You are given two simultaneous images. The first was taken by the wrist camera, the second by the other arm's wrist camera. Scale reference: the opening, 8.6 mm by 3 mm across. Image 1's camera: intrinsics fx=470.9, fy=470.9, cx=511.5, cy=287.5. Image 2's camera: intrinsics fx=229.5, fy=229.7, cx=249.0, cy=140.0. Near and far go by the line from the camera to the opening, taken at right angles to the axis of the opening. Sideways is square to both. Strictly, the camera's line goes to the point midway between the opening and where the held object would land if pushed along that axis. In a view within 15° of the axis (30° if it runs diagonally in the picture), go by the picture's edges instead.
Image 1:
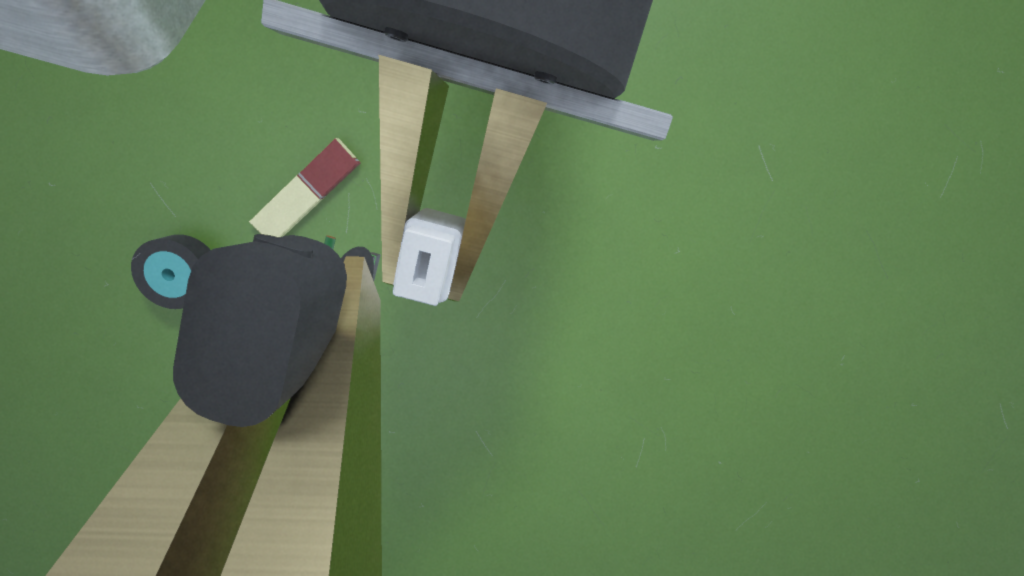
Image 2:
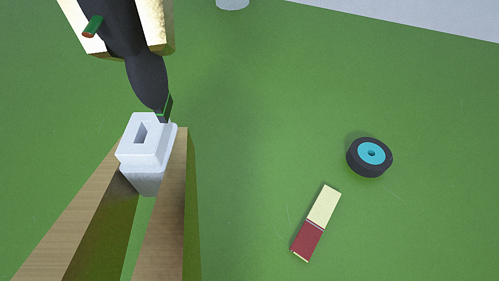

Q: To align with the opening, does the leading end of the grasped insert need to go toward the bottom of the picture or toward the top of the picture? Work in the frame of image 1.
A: Down
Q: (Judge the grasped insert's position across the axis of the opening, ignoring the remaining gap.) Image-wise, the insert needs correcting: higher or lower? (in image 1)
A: Lower
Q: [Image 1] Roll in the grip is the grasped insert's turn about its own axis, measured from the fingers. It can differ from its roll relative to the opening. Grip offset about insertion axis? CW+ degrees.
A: +15°
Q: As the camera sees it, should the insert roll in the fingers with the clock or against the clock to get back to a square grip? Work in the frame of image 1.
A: against the clock
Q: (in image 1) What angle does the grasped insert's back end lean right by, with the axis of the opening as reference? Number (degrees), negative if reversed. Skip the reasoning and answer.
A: 1
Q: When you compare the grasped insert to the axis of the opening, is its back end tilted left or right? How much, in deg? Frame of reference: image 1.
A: 1° right
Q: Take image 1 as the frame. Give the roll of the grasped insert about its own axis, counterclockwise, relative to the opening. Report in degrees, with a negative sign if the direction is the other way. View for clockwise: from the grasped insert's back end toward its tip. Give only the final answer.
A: -2
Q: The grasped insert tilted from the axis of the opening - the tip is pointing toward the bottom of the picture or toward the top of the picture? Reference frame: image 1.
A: Down
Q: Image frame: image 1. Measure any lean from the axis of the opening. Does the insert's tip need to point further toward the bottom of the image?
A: No
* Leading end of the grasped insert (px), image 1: x=372, y=269
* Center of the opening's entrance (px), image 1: x=421, y=268
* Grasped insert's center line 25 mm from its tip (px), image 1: x=329, y=291
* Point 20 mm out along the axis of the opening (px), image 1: x=400, y=296
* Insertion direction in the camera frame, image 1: [0.02, -0.31, 0.95]
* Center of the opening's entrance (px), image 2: x=142, y=131
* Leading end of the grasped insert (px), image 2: x=167, y=112
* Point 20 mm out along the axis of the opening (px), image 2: x=110, y=74
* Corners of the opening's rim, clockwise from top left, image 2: x=141, y=121, x=151, y=121, x=143, y=143, x=132, y=143
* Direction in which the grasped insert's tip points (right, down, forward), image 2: [-0.02, 0.52, 0.86]
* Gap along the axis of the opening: 8 mm
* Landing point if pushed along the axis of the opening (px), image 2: x=174, y=130
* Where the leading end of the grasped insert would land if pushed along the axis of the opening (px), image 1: x=382, y=260
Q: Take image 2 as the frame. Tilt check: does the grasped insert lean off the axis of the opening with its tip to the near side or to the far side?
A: Far side
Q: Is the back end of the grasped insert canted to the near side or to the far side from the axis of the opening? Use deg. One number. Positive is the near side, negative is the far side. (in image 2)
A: 7
